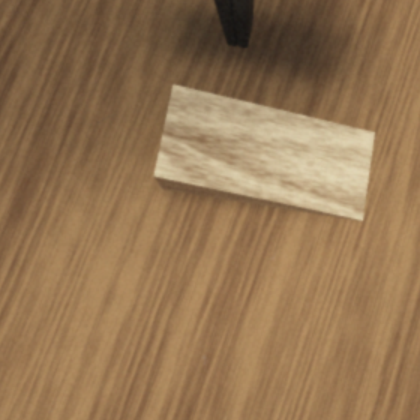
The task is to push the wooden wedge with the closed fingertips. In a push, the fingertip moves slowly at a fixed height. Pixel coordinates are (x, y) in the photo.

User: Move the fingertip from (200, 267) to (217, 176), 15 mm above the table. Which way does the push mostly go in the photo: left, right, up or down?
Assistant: up

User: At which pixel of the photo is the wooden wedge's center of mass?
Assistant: (242, 152)

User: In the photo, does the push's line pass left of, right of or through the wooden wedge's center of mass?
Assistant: Left of it

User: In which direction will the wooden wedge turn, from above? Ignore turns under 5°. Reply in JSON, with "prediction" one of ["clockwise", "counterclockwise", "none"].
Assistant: {"prediction": "clockwise"}
